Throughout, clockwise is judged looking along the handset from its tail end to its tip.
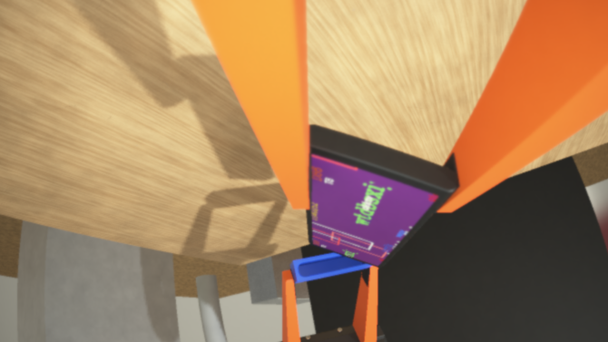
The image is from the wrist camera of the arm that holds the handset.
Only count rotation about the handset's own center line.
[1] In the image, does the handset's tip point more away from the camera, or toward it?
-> Away
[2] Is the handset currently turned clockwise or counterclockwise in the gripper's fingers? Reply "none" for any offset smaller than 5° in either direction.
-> Clockwise
